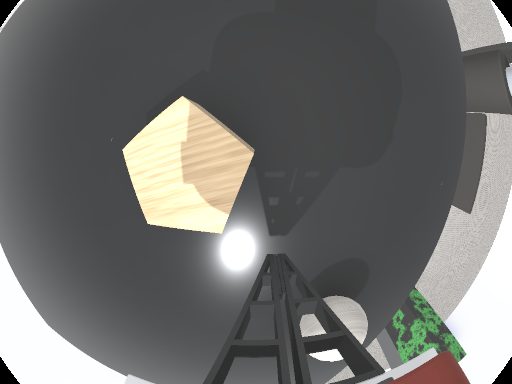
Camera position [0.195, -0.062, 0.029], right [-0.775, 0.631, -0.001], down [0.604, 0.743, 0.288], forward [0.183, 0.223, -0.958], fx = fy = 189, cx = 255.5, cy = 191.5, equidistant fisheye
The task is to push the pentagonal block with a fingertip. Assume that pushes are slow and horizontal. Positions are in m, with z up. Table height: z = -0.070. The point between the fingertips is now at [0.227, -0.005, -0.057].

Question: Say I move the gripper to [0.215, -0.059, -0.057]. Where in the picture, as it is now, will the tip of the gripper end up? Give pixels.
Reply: [227, 168]

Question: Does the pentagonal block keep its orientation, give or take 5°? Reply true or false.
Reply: false
